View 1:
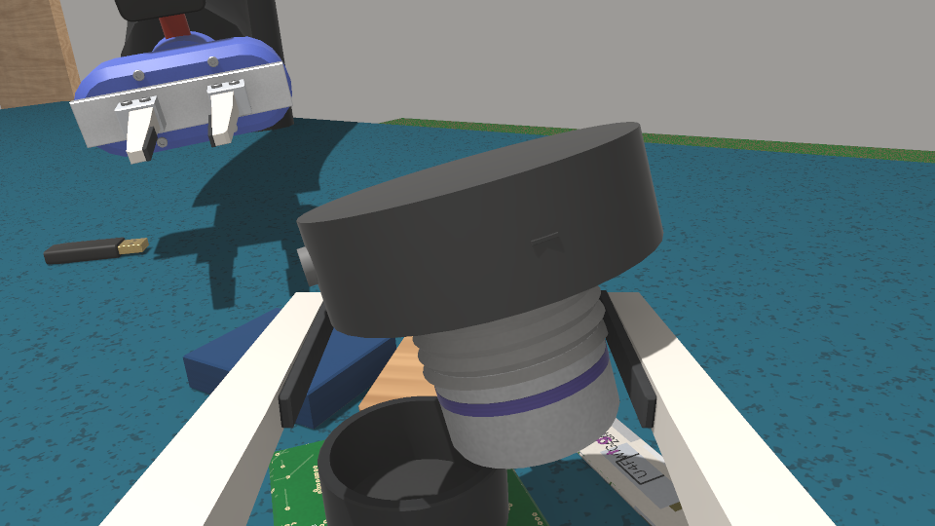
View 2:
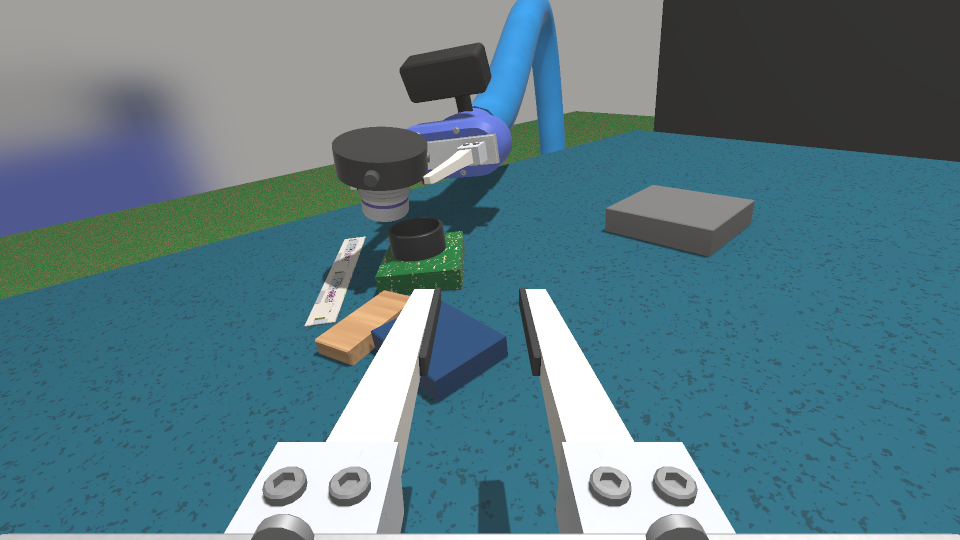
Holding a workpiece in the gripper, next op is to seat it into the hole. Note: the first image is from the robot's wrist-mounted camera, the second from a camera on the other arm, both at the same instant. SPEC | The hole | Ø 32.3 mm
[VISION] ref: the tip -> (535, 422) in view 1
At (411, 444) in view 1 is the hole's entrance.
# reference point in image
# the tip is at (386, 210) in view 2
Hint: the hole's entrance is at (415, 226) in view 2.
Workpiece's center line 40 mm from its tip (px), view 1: (477, 213)
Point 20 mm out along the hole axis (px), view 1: (402, 355)
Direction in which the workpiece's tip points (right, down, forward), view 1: [0.27, 0.94, 0.21]
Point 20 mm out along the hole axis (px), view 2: (409, 197)
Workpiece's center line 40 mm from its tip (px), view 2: (381, 155)
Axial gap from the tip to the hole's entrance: 8.6 mm
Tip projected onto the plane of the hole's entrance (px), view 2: (388, 222)
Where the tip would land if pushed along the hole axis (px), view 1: (537, 461)

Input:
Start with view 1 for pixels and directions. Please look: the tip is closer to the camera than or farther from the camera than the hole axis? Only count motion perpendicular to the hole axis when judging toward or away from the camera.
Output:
Closer

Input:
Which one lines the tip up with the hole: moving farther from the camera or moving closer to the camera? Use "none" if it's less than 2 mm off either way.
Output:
Farther

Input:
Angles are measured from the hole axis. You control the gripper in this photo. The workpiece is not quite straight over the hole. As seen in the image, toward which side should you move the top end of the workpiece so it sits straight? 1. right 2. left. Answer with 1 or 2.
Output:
1

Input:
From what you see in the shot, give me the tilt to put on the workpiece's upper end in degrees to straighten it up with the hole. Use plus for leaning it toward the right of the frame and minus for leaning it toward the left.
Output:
12°

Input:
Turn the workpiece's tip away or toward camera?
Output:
away

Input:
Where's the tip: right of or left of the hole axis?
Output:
Right

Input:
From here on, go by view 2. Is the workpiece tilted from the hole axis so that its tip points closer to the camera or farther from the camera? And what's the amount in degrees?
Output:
Farther, 13 degrees
